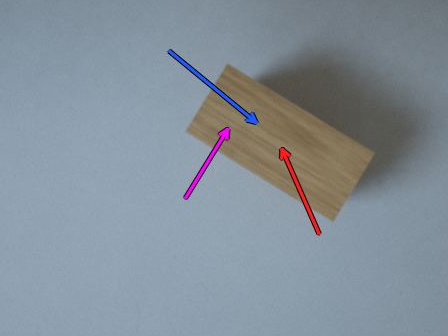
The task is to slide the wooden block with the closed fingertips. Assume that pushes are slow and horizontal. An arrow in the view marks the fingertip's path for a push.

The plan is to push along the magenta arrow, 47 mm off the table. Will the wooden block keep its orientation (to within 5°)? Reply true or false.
false
